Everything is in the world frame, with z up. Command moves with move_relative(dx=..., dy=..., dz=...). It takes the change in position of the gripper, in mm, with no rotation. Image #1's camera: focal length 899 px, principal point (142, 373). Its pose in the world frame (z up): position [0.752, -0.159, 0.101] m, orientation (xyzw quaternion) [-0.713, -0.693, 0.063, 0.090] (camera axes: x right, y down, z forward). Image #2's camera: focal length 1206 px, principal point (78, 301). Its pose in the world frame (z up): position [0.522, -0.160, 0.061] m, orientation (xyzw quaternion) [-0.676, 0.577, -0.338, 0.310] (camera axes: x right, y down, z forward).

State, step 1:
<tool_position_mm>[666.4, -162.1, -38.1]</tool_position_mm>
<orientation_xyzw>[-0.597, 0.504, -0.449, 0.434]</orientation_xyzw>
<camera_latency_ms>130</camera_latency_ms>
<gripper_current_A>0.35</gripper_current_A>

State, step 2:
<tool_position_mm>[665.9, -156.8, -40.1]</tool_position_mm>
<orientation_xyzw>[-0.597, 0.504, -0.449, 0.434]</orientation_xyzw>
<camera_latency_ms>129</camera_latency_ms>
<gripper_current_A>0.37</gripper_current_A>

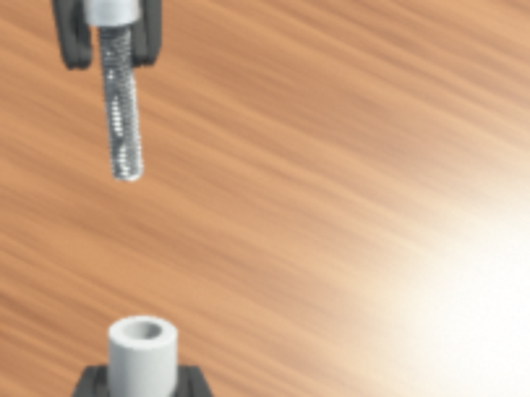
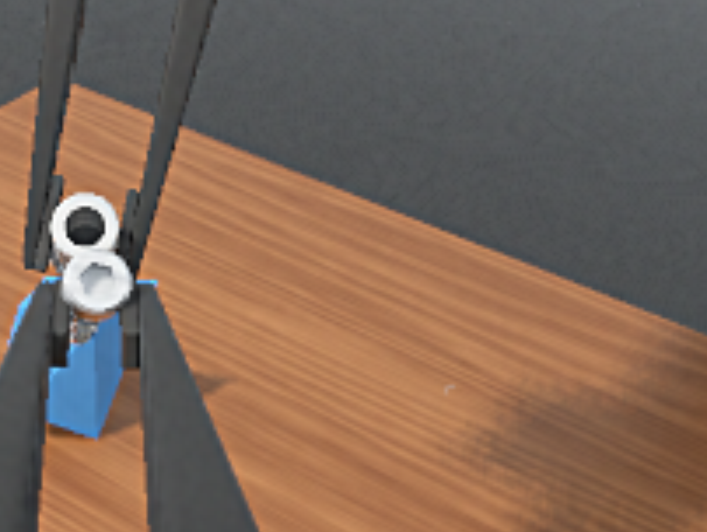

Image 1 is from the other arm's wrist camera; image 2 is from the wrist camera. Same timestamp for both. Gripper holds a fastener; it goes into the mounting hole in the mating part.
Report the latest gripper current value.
0.37 A
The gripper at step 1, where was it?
[666.4, -162.1, -38.1]
